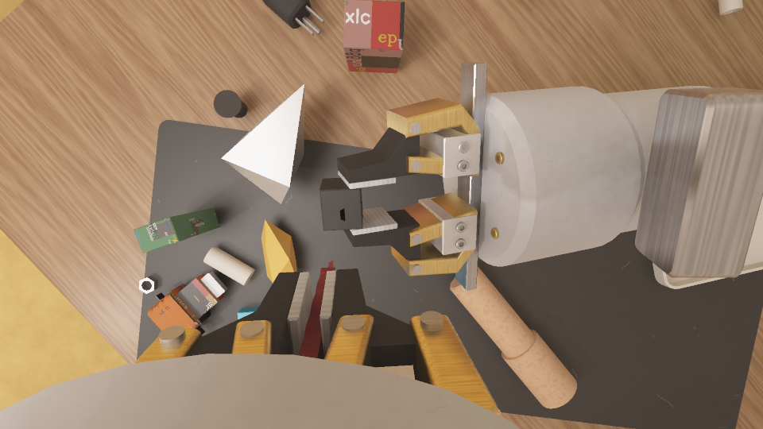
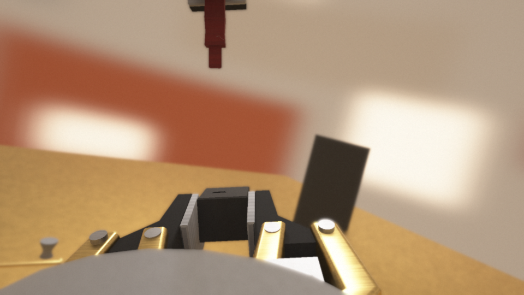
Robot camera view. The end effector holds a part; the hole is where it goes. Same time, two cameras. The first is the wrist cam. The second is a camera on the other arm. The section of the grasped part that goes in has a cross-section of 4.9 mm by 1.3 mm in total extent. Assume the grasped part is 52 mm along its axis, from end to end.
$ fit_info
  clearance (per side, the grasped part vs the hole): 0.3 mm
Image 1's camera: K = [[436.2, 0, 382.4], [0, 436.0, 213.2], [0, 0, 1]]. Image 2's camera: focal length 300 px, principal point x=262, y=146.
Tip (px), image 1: x=331, y=267
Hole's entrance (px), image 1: x=342, y=214
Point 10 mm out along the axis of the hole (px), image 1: x=341, y=224
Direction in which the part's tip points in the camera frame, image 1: [-0.02, -0.33, 0.95]
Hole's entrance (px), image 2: x=219, y=192
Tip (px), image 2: x=215, y=68
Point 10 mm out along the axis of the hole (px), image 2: x=217, y=165
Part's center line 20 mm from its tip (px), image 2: x=215, y=12
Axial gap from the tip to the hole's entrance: 46.0 mm
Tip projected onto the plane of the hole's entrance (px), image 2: x=222, y=191
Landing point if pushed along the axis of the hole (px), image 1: x=339, y=212
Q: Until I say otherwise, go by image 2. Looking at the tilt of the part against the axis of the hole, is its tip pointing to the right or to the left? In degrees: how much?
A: Left, 3 degrees
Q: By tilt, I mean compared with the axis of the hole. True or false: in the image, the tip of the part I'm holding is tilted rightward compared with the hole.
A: False
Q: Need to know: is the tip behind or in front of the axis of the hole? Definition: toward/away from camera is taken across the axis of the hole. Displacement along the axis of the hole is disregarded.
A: Behind
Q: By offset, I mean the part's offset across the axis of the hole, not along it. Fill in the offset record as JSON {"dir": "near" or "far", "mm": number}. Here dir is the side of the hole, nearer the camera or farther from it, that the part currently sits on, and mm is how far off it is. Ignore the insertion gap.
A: {"dir": "far", "mm": 1.1}
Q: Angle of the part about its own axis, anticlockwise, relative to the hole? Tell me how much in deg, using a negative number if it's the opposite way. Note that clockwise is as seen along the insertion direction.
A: 0
